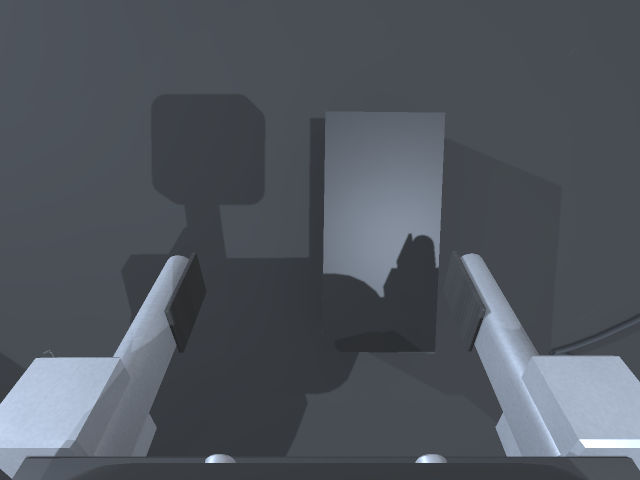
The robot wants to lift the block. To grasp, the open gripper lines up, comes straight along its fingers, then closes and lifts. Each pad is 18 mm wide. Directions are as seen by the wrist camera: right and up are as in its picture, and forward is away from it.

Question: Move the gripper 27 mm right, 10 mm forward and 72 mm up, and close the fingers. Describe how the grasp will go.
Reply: The fingers miss it, and close on air.
